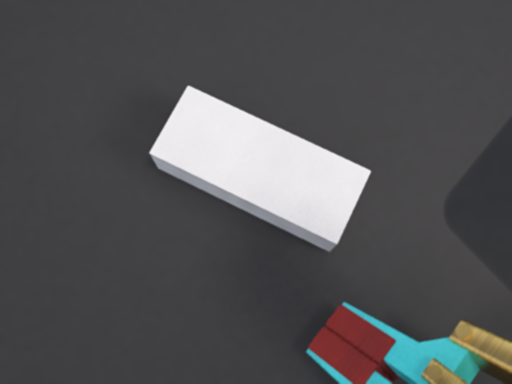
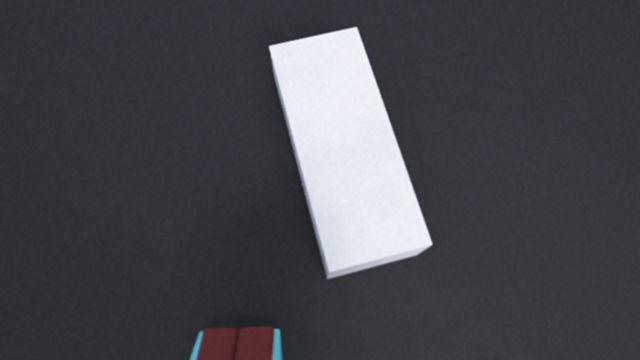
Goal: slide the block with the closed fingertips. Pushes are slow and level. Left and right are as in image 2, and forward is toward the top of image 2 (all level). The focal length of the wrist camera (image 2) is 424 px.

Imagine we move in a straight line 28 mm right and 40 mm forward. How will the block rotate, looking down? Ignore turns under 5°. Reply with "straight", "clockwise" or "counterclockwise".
counterclockwise
